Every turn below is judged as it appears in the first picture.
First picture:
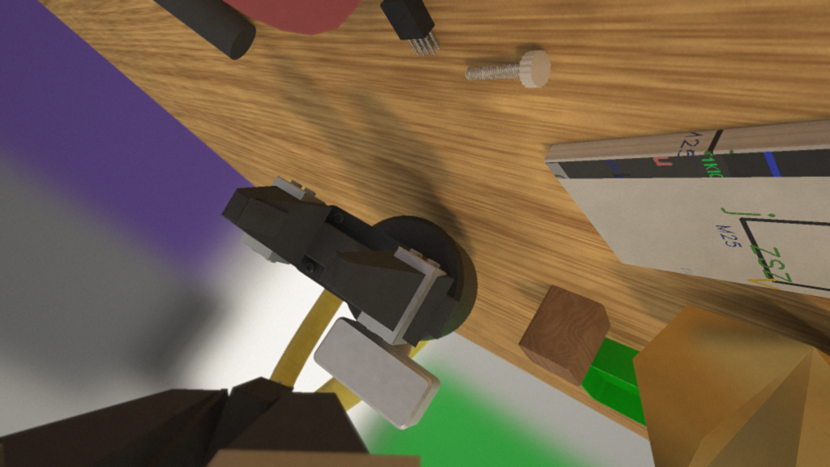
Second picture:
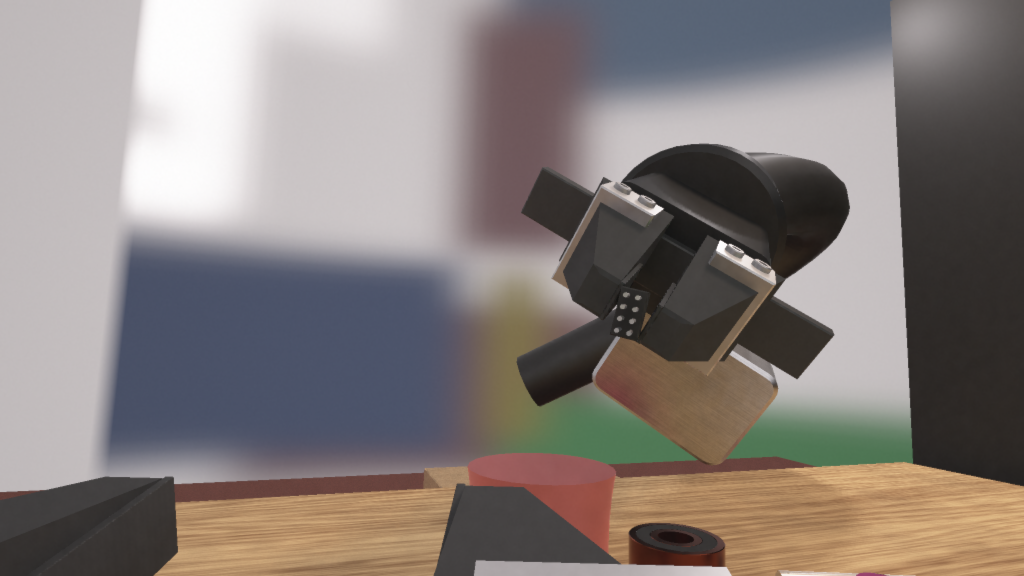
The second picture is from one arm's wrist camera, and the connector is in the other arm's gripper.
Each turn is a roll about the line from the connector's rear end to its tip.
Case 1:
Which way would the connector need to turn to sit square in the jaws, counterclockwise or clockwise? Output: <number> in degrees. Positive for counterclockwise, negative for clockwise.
18
